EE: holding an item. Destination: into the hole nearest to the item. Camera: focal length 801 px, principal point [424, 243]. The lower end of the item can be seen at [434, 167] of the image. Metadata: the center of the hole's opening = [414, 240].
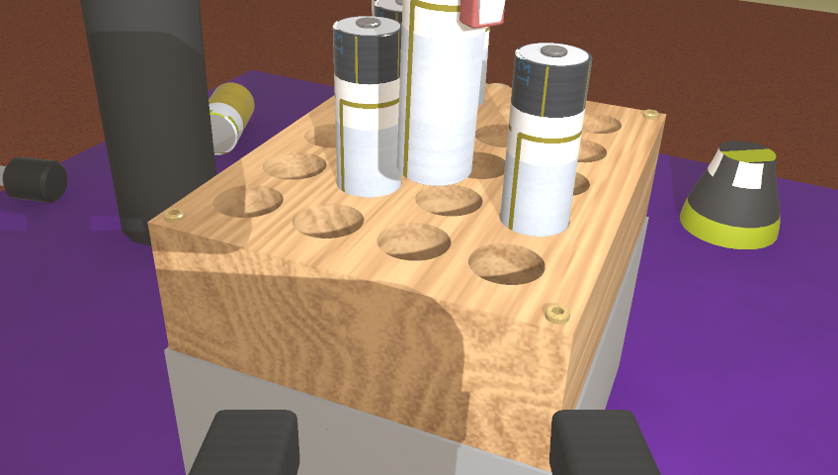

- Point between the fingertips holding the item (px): [448, 8]
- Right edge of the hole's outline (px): [450, 242]
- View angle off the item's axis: 60°
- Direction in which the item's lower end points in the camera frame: [-0.05, 0.81, 0.58]
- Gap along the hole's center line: 22.0 mm
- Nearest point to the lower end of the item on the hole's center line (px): [416, 172]
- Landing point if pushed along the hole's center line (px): [431, 235]
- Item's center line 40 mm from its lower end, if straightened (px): [440, 24]
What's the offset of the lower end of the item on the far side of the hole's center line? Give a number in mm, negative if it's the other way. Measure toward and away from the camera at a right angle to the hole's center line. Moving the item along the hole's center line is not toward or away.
+3.7
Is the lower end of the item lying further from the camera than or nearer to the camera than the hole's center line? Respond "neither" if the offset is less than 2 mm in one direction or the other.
Further
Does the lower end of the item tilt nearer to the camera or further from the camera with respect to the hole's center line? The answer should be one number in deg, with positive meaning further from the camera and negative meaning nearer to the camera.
+4
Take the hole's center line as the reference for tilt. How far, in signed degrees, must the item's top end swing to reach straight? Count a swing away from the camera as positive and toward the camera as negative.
+4°
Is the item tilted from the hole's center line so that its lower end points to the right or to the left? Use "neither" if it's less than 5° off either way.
neither
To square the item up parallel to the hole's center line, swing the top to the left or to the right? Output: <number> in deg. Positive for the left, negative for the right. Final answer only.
+1
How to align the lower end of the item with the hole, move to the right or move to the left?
Left
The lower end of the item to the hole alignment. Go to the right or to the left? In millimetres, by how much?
Left, 5.0 mm
